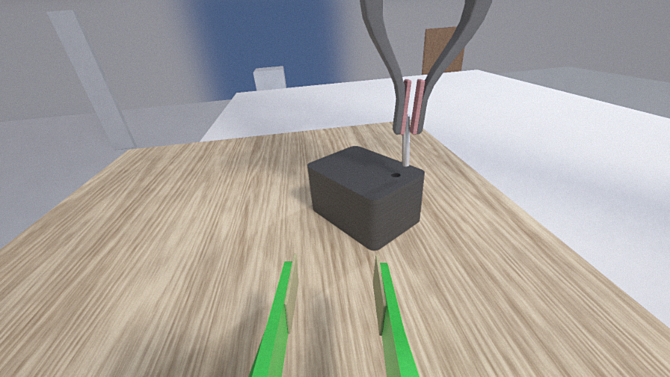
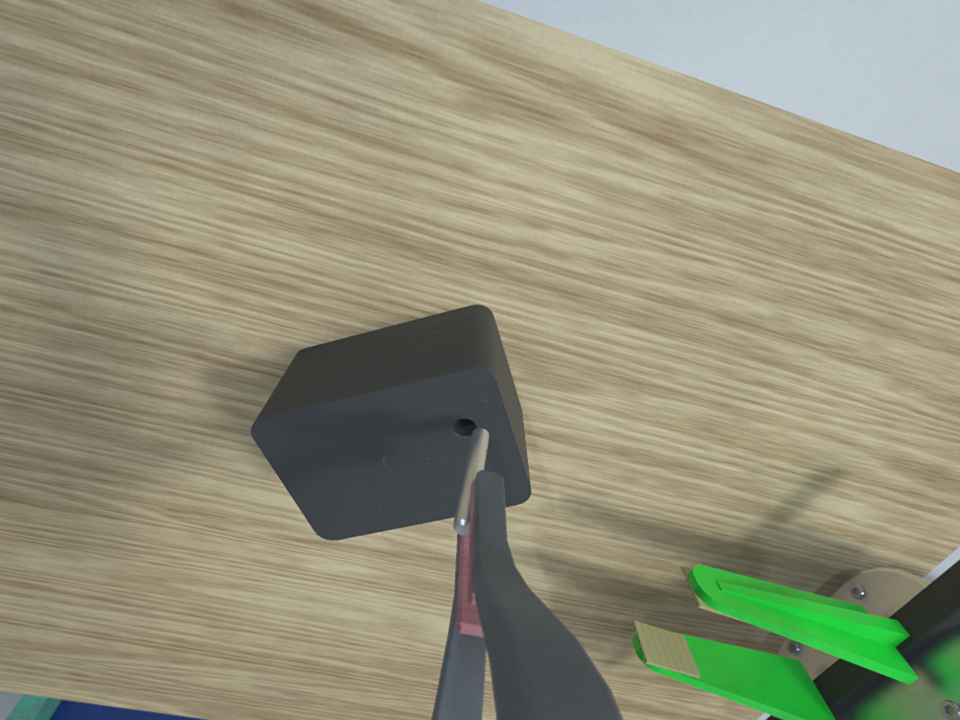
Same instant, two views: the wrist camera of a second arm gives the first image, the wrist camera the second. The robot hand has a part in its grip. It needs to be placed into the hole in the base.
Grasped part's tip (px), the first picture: [405, 166]
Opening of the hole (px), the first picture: [395, 174]
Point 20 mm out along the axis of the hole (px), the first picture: [397, 143]
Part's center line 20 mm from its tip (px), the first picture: [405, 131]
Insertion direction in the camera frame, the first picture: [0.07, 0.86, 0.51]
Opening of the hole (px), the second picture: [464, 428]
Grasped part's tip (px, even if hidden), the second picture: [480, 433]
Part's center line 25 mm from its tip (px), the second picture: [466, 512]
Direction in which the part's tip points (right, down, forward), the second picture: [0.12, -0.49, 0.86]
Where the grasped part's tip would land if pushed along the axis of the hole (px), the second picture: [481, 416]
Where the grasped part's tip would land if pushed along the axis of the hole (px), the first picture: [404, 176]
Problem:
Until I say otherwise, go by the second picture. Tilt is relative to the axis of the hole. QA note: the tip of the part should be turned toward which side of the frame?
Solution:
Left
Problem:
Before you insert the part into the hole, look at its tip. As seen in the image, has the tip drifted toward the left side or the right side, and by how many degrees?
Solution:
The right side, 6 degrees
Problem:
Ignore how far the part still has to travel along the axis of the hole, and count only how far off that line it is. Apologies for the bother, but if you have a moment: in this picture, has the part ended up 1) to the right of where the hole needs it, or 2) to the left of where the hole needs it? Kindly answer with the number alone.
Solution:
1
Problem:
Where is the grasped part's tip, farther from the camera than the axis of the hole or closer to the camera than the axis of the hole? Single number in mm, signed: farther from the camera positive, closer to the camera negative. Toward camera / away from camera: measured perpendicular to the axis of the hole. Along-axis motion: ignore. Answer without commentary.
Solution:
-4
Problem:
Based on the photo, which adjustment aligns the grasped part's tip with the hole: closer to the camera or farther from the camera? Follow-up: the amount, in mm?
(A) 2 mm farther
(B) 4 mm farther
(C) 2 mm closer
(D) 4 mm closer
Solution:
B
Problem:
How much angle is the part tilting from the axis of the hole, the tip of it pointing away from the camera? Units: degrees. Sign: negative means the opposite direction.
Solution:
+1
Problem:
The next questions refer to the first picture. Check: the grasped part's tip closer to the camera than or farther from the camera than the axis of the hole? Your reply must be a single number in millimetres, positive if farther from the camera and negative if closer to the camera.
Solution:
-1
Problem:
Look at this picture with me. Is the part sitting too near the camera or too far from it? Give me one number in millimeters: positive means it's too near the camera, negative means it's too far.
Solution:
+1 mm
